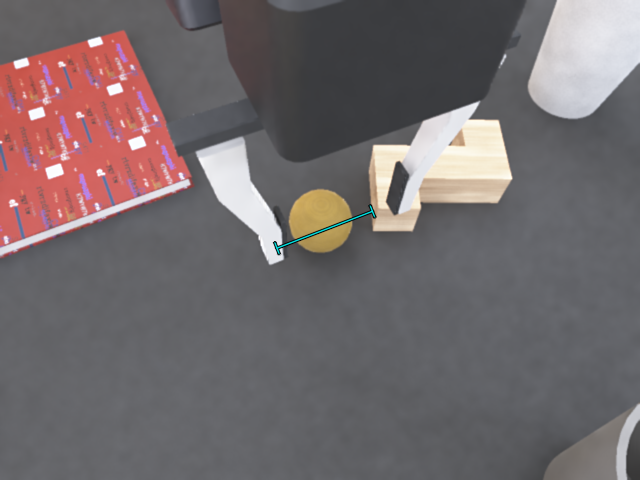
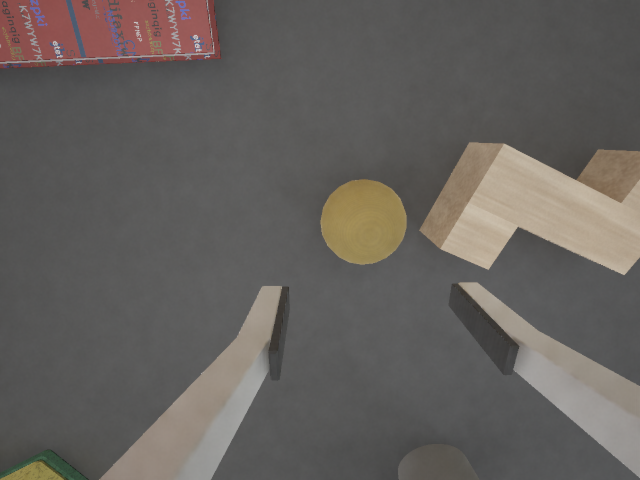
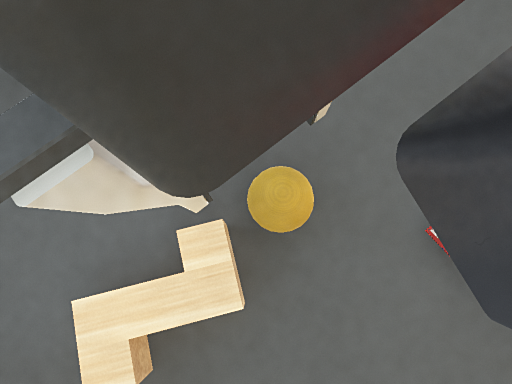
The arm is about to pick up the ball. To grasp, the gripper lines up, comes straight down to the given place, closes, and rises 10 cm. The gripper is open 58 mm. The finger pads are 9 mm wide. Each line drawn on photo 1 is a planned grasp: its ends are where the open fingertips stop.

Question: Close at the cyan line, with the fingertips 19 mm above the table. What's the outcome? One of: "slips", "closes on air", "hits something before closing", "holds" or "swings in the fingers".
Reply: hits something before closing

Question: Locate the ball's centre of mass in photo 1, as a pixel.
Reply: (320, 221)
